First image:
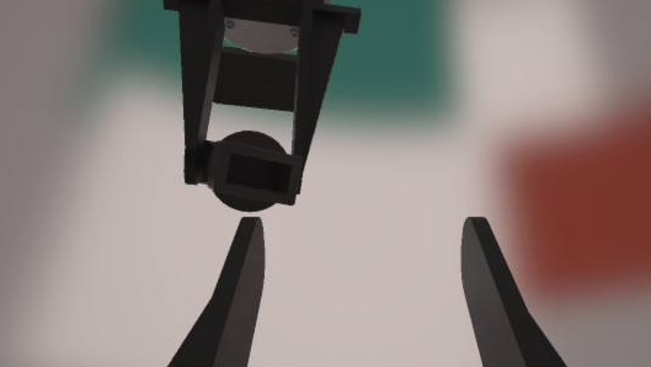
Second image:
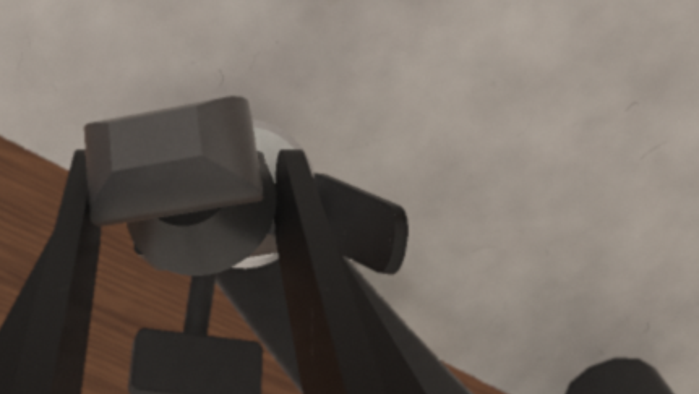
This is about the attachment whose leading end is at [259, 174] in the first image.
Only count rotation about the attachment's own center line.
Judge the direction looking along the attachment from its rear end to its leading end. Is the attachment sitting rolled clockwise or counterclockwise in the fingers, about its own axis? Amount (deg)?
counterclockwise, 6°
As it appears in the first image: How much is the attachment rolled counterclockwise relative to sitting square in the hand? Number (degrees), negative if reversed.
-6
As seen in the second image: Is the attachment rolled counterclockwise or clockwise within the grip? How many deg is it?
counterclockwise, 6°
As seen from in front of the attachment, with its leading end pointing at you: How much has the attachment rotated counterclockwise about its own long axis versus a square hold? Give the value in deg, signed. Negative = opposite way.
-6
